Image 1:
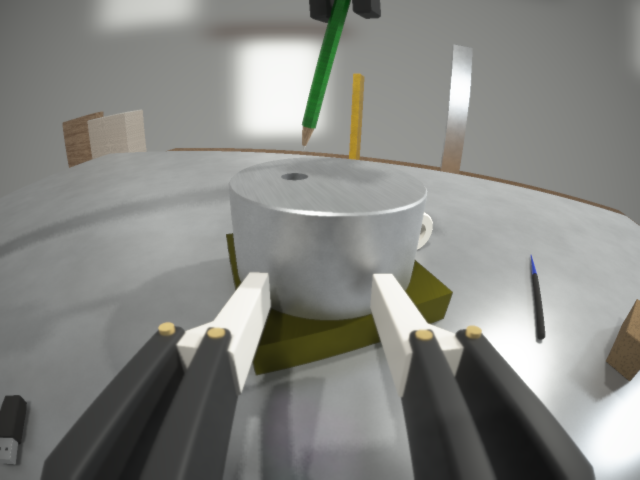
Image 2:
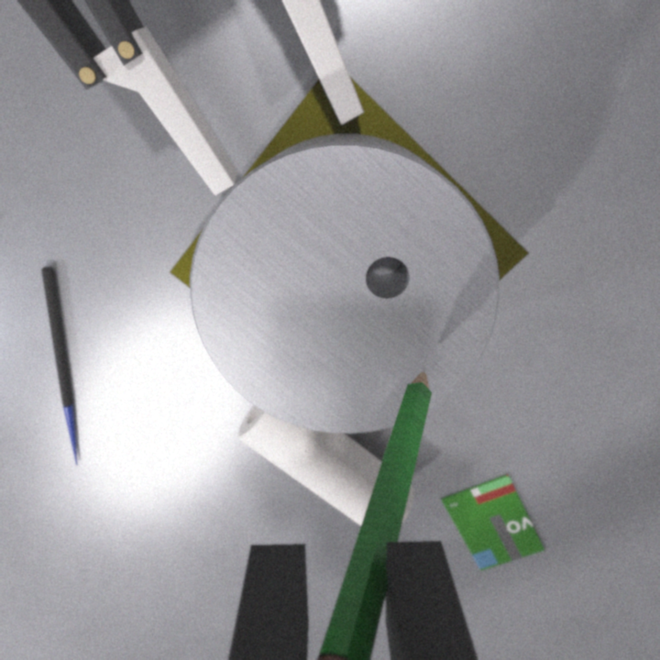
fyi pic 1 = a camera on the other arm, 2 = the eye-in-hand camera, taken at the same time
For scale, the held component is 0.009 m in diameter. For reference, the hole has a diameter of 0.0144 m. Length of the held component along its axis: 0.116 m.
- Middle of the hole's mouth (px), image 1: [294, 176]
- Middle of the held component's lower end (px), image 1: [302, 151]
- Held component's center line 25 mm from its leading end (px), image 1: [311, 113]
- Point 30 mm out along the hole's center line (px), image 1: [294, 119]
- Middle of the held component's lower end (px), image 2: [424, 370]
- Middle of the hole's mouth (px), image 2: [387, 278]
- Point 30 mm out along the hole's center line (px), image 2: [394, 312]
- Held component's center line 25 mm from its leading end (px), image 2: [413, 408]
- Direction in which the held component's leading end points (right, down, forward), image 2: [0.29, -0.37, 0.88]
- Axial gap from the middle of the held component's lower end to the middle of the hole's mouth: 7.6 mm
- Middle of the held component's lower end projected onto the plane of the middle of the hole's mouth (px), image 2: [421, 359]
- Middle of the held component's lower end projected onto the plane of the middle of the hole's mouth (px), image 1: [302, 163]
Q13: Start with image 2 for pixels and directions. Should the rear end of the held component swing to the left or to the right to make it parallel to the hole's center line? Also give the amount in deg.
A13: 14° right
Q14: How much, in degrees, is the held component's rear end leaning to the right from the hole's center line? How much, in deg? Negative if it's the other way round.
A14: -14
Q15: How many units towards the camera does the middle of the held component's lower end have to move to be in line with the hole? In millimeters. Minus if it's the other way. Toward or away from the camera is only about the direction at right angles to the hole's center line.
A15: +32.2
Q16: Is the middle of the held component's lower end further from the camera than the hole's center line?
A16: Yes
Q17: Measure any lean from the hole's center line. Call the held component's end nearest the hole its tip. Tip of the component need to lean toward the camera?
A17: Yes
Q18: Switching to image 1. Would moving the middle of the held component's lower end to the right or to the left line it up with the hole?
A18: Left
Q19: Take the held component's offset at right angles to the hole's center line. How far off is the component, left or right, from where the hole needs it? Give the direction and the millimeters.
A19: 4.4 mm right
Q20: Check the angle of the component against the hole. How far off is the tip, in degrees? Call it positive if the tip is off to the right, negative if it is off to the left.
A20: -12°
